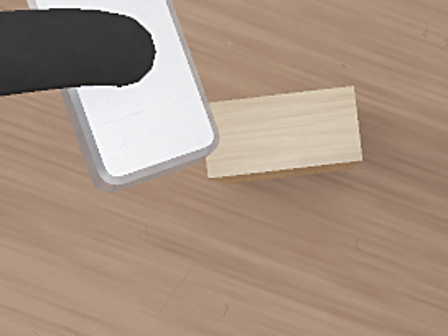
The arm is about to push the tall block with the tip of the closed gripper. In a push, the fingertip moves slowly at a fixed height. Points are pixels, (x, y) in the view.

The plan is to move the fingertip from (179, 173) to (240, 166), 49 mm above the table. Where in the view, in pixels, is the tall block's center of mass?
(282, 140)

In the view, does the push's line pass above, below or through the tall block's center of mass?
Below it

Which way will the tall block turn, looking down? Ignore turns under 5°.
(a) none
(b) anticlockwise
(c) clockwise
b
